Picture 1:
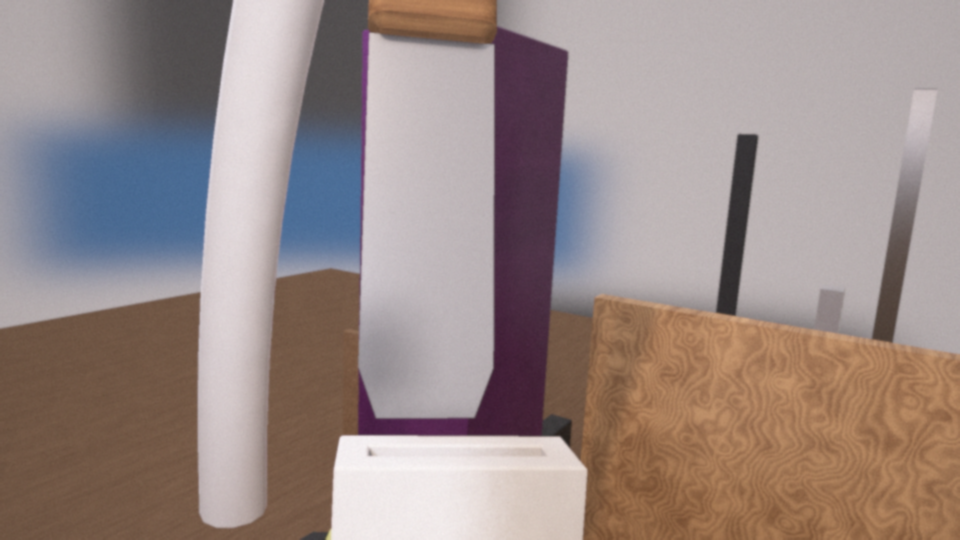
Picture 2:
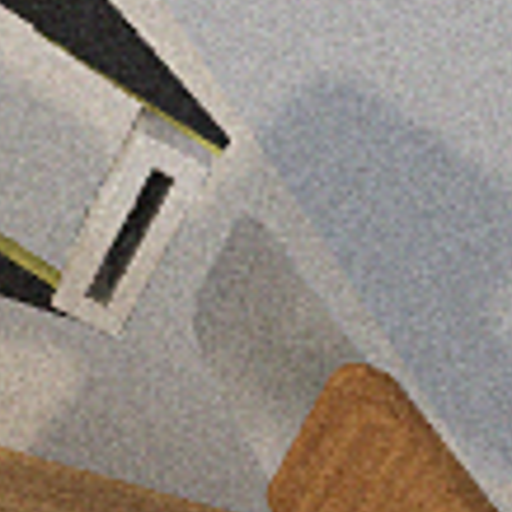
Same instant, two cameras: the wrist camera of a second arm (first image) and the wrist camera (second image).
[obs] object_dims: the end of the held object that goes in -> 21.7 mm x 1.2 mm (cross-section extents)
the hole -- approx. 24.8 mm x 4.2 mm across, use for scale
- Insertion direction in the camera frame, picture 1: [-0.05, 1.00, 0.07]
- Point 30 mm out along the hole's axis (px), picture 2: [120, 290]
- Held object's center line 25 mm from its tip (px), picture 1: [428, 263]

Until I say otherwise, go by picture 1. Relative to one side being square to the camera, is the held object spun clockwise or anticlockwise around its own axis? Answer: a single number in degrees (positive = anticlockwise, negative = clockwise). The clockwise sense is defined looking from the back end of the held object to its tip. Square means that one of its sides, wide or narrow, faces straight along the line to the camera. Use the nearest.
+5.7
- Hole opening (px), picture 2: [129, 239]
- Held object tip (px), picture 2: [217, 259]
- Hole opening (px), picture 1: [458, 450]
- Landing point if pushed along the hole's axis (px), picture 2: [217, 259]
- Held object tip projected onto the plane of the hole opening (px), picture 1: [425, 419]

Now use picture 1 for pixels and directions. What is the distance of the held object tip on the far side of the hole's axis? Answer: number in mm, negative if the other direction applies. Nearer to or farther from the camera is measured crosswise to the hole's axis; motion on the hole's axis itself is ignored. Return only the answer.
+13.7

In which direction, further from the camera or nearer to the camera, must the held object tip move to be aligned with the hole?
Nearer
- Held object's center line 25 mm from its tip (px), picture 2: [252, 317]

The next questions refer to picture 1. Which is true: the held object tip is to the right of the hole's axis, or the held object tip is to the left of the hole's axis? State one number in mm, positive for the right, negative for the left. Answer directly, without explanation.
-5.2

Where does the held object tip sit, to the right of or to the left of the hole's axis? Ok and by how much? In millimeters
5.2 mm left
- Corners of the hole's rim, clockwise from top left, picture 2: [153, 167], [176, 179], [106, 308], [84, 296]
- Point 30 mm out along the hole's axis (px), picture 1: [470, 235]

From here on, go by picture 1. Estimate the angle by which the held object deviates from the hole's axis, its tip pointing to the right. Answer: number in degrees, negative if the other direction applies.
+2.2

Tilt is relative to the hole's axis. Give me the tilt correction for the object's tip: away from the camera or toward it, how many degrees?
Away from the camera, 12.7°

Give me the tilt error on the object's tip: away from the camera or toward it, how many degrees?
Toward the camera, 12.7°
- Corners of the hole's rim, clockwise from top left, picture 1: [369, 444], [541, 445], [548, 455], [368, 455]
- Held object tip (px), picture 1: [425, 417]
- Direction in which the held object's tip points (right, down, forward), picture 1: [-0.01, 0.99, -0.15]

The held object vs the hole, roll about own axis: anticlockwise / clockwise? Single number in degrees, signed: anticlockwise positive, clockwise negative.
+1.3
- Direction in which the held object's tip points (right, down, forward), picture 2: [-0.15, -0.35, 0.92]

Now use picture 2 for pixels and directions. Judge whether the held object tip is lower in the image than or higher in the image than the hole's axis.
Lower

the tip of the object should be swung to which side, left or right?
right

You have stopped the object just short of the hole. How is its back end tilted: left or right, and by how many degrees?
Right, 11.8°
